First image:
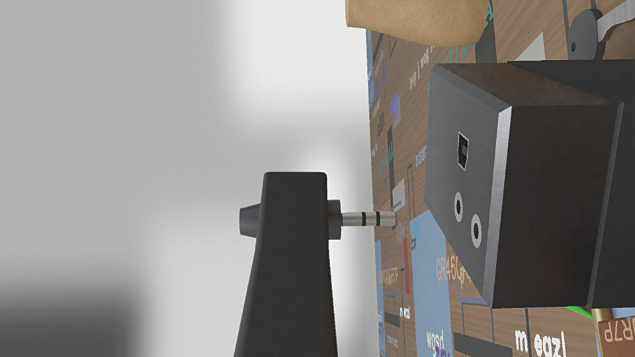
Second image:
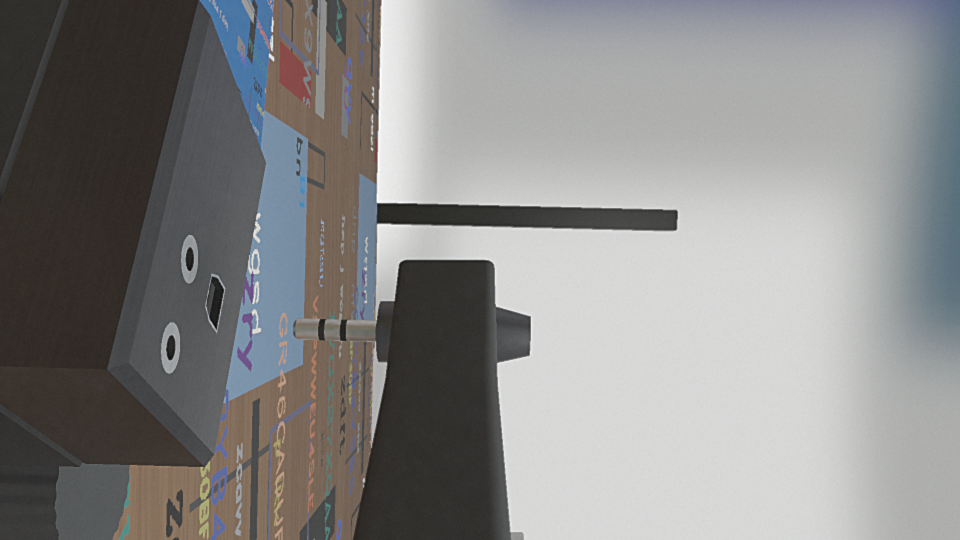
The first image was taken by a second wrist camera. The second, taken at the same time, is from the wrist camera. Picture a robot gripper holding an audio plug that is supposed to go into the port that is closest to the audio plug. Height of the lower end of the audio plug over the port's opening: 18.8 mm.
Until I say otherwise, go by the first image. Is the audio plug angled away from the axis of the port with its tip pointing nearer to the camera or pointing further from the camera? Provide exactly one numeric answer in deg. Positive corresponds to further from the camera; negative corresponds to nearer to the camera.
0.2
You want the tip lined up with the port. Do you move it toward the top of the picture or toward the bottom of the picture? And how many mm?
Down, 4 mm
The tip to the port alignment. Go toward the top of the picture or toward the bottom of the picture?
Down
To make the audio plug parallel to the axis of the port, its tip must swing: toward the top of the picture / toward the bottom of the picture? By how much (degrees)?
Up, 0.2°
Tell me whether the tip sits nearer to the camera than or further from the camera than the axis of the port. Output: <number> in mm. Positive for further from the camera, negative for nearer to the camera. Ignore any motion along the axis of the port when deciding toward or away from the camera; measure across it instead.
4
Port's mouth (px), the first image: [476, 231]
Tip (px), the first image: [396, 218]
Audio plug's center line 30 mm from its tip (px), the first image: [275, 220]
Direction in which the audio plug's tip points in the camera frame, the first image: [1.00, -0.02, 0.04]
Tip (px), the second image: [294, 328]
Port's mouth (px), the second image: [170, 347]
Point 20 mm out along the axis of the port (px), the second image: [295, 351]
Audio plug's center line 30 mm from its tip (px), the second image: [478, 334]
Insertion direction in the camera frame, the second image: [-1.00, -0.03, 0.02]
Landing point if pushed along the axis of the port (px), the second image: [179, 325]
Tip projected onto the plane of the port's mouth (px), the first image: [471, 216]
